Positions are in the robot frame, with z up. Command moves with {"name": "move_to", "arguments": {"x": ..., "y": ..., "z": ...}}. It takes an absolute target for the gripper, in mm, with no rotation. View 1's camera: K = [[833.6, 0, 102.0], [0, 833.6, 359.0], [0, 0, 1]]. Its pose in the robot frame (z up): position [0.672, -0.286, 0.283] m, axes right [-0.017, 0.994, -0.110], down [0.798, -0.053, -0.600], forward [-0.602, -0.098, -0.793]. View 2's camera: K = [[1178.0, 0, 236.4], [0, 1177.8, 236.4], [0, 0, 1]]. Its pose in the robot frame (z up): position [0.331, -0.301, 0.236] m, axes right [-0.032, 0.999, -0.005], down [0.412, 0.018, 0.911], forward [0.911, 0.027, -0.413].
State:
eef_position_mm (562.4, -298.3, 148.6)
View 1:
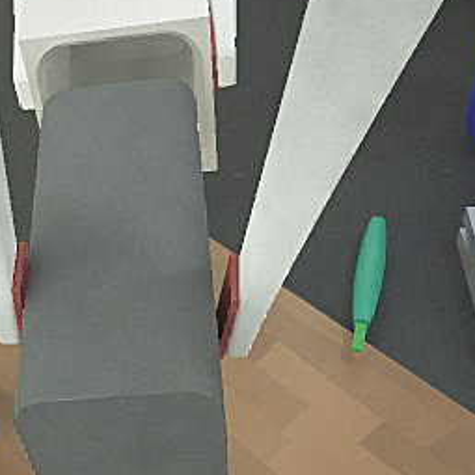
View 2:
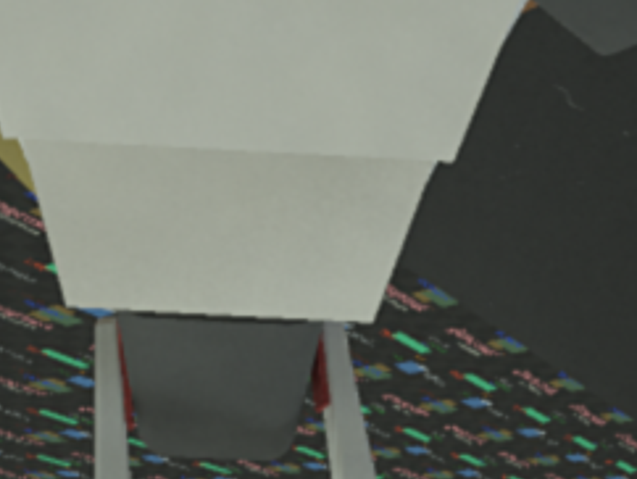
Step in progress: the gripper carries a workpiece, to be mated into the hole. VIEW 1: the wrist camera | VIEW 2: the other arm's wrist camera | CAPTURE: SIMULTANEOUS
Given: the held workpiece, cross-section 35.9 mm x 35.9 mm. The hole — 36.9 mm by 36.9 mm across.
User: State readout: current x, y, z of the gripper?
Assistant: (562.4, -298.3, 148.6)
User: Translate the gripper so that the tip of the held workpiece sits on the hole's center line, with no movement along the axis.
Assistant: {"name": "move_to", "arguments": {"x": 562.4, "y": -298.3, "z": 148.5}}
